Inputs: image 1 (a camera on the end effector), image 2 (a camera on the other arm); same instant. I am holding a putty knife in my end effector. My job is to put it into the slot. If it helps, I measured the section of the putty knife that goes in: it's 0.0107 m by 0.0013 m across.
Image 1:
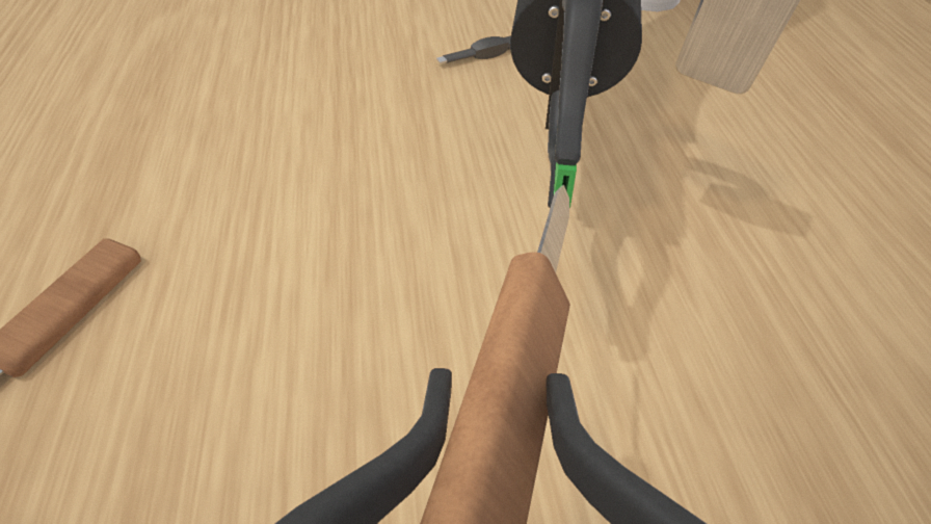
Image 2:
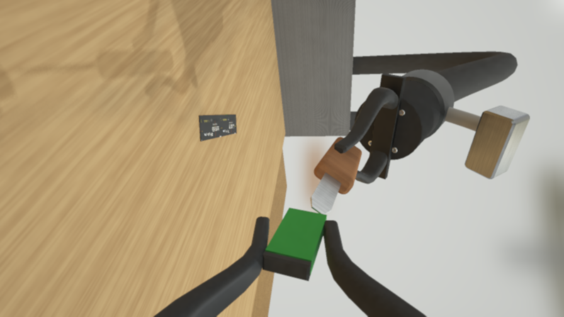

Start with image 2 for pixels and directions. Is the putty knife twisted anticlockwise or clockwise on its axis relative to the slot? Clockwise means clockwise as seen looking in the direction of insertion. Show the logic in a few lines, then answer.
Across its tip, its midline runs from [311, 207] to [322, 215]
Matched to the slot, that would run from [310, 209] to [323, 212]
So it's rolled about 28° anticlockwise
Final answer: Anticlockwise
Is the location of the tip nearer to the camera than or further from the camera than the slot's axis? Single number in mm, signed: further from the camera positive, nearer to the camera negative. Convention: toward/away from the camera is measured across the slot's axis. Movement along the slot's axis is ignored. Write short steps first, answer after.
Image 2: tip at [317, 211], slot at [307, 217]
Image 1: tip at [565, 192], slot at [564, 189]
Let g be the gap along the axis, d the offset away from image 2's camera, and s the offset to the right in image 2
s ≈ 2.7 mm
In image 2 it looks 4.3 mm out along the axis: 0.56 g - 0.83 d + 0.02 s = 4.3
In image 1 it looks 0.5 mm across the axis (right is positive): -0.98 d - 0.17 s = 0.5
Solving: g = 6.1 mm, d = -1.0 mm
Final answer: -1.0
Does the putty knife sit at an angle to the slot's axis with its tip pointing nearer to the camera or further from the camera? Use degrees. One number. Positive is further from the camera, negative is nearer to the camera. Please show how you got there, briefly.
Tip at [317, 211]
50 mm back along its center line: [333, 176]
If it were straight, that would be at [334, 167]
The difference has a component of 9.1 px further from the camera
At about 1.6 px/mm, that's 9.1 / 1.6 = 5.7 mm
Its rear end leans asin(5.7 / 50) = 7° that way, so its tip points nearer to the camera
Final answer: -7
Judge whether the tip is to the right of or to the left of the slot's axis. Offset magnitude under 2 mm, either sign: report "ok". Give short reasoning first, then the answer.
Tip at [317, 211], slot at [307, 217]
Gap along the axis ≈ 6.1 mm
Pushed straight in, it lands at [314, 218]
Its miss has a component of 6.7 px to the right
Scale that way ≈ 2.47 px/mm
Offset = 6.7 / 2.47 = 2.7 mm
Final answer: Right
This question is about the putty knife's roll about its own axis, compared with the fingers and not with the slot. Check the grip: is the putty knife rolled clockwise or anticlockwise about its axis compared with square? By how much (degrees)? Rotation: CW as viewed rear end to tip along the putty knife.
Anticlockwise, 28°
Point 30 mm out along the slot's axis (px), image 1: [561, 241]
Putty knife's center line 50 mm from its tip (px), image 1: [539, 288]
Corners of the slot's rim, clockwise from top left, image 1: [563, 175], [569, 175], [565, 202], [559, 201]
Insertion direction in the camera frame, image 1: [0.17, -0.66, 0.74]
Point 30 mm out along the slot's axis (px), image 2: [320, 186]
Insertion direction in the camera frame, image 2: [-0.30, 0.35, -0.89]
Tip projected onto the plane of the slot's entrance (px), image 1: [566, 182]
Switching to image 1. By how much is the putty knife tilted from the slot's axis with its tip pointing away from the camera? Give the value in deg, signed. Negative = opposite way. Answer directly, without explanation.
1
